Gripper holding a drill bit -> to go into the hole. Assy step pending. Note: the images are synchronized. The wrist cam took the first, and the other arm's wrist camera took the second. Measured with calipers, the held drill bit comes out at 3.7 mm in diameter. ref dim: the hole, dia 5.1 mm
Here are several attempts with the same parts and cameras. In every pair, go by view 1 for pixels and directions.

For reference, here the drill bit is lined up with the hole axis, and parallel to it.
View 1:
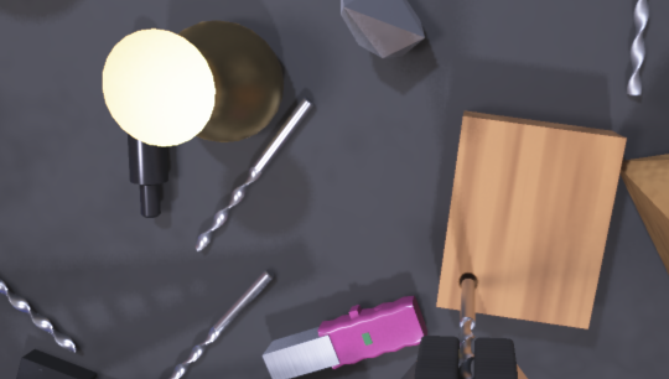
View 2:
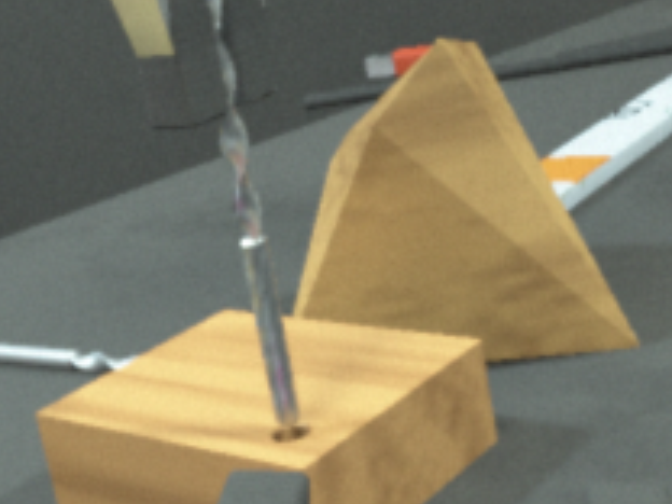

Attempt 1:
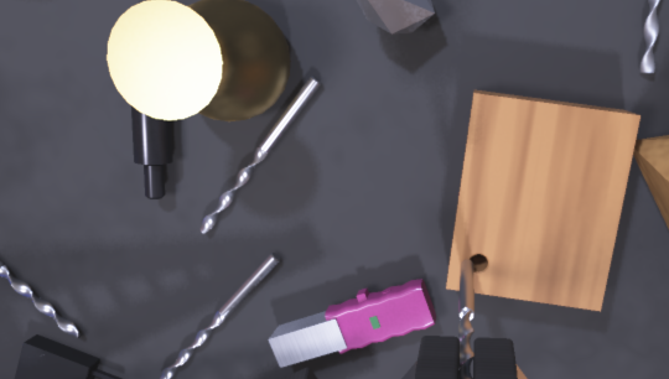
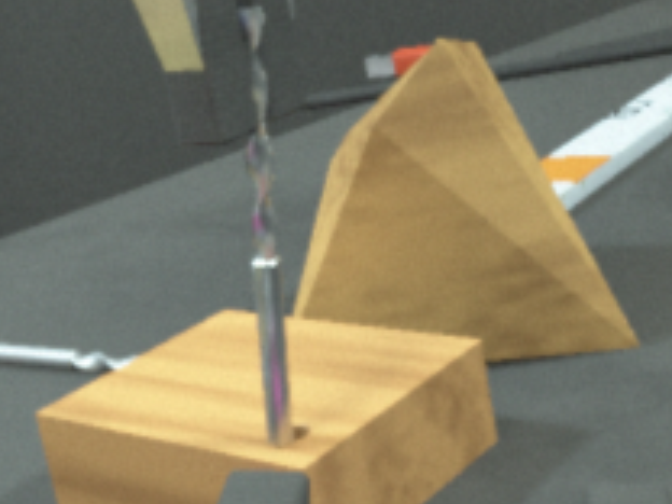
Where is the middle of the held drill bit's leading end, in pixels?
(467, 264)
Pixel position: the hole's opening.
(478, 263)
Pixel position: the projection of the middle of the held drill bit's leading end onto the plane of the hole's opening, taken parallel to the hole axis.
(467, 264)
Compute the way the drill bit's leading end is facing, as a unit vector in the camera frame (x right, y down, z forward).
[0.06, -0.34, 0.94]

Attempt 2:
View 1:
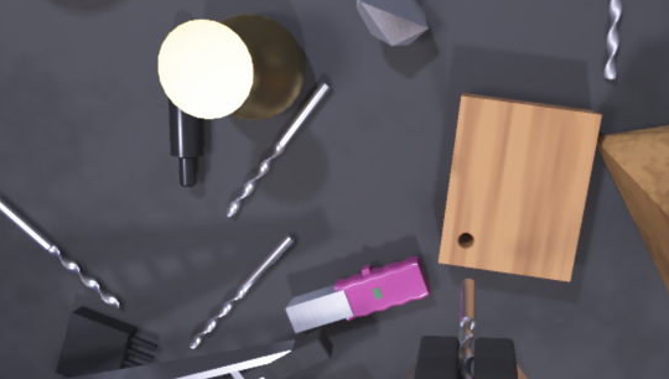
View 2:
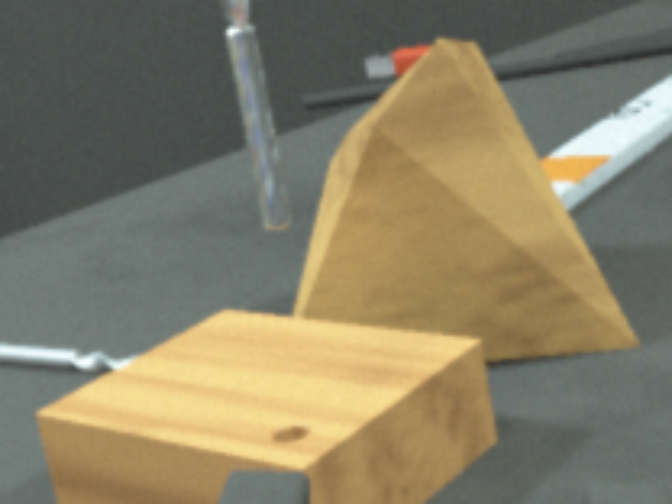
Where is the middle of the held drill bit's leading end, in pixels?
(468, 284)
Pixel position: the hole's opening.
(466, 240)
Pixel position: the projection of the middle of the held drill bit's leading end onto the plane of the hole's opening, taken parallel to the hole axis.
(469, 251)
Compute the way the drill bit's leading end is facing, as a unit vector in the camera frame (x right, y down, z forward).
[0.06, -0.22, 0.97]

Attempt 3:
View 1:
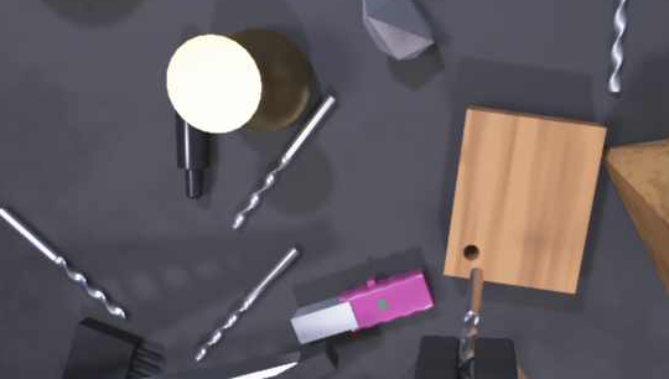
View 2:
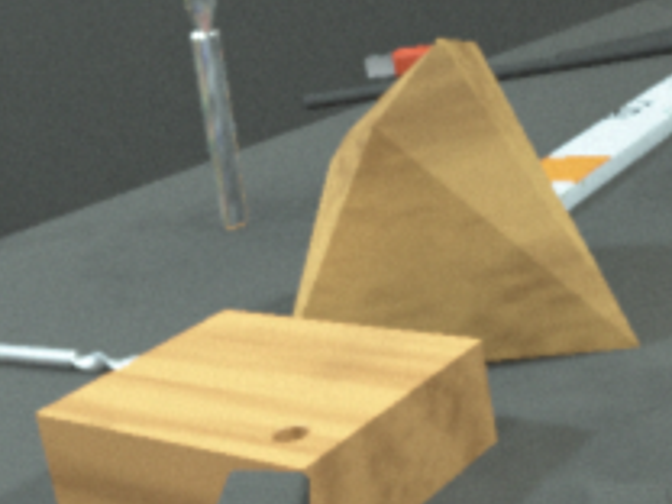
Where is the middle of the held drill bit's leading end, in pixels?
(476, 272)
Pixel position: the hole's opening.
(471, 252)
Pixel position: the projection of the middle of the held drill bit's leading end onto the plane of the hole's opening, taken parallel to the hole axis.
(476, 242)
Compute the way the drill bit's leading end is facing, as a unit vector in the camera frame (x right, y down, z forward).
[0.11, -0.29, 0.95]

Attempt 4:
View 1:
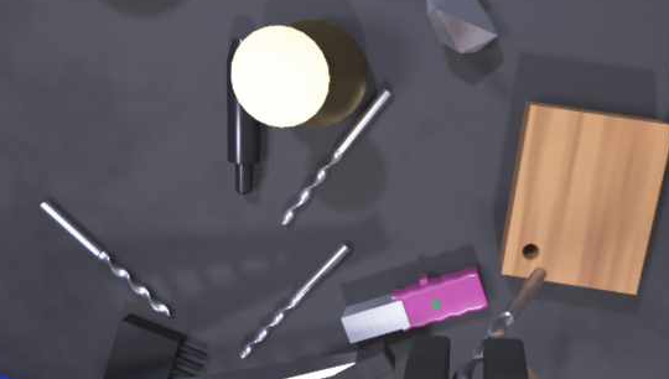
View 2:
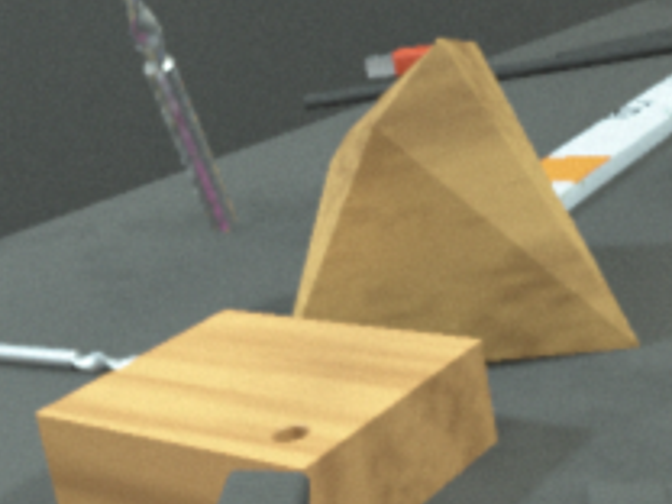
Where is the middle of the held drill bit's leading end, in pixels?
(540, 272)
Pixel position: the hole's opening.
(530, 251)
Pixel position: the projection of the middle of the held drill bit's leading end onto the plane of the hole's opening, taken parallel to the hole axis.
(530, 239)
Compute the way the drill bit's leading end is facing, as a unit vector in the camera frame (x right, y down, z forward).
[0.45, -0.31, 0.84]
